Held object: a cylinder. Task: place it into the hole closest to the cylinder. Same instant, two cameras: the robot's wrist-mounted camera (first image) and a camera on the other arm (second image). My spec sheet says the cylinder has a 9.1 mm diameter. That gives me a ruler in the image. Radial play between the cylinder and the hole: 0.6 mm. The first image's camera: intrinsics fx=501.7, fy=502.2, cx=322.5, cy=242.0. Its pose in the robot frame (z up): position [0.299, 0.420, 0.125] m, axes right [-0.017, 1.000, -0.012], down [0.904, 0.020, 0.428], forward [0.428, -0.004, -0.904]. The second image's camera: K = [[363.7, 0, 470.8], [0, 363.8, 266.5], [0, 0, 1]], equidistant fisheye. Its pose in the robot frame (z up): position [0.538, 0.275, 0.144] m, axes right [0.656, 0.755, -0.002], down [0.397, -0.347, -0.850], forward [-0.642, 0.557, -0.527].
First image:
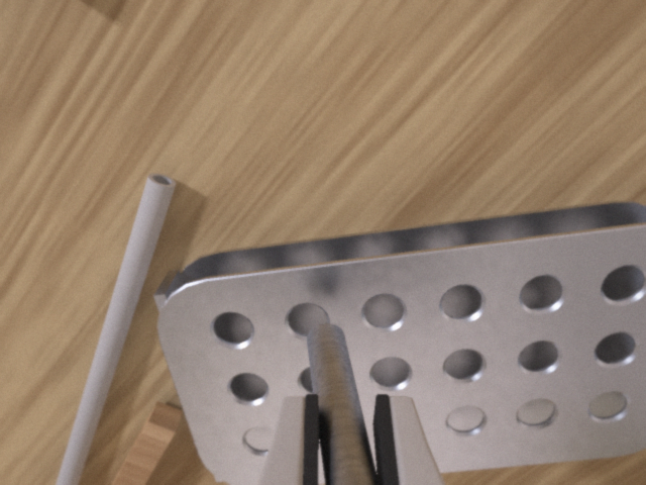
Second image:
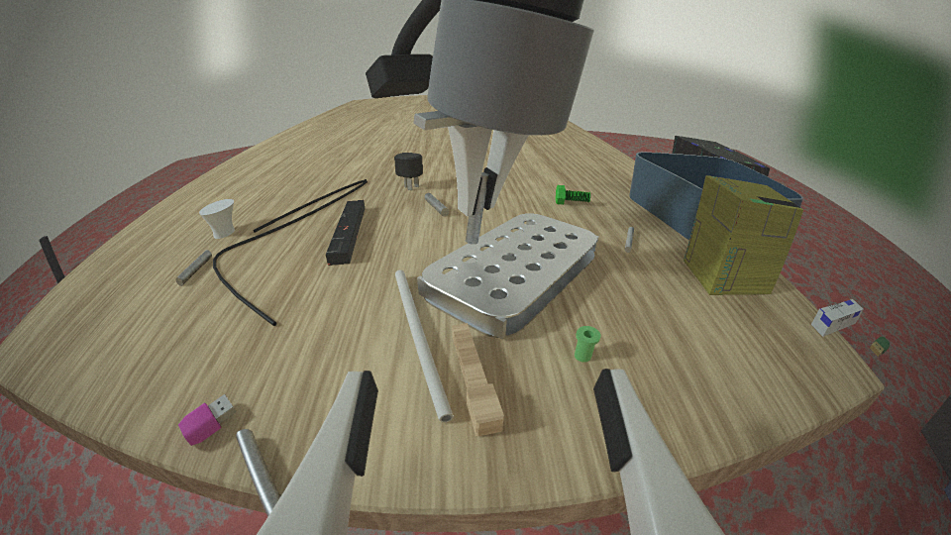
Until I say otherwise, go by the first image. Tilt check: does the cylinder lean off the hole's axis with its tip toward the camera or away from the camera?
Toward
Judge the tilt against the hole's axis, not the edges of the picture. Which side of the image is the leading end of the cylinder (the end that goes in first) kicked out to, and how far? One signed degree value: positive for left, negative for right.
7°
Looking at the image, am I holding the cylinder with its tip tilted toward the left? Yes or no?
Yes
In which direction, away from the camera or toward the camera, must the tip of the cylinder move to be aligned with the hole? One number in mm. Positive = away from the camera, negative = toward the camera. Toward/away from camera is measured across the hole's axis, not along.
3
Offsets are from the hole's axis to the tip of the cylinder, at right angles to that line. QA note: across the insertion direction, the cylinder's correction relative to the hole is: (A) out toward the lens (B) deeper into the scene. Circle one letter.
B
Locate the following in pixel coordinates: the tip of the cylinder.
(325, 338)
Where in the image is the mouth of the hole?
(307, 322)
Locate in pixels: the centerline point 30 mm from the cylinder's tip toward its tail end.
(344, 444)
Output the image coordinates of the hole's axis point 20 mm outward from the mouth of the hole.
(303, 373)
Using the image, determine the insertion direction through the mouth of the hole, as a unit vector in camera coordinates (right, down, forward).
[0.01, -0.43, 0.90]
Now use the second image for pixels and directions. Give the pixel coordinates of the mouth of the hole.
(469, 258)
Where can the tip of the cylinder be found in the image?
(471, 241)
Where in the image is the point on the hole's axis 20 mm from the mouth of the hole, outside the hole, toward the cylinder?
(469, 232)
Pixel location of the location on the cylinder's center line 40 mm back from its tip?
(480, 186)
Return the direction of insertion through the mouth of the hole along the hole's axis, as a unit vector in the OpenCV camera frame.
[0.00, 0.85, 0.53]
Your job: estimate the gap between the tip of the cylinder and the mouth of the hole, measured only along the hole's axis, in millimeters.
11 mm
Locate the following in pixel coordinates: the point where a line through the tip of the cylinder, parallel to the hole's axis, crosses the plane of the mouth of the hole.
(471, 254)
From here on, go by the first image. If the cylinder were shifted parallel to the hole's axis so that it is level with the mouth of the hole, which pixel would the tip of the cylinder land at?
(326, 313)
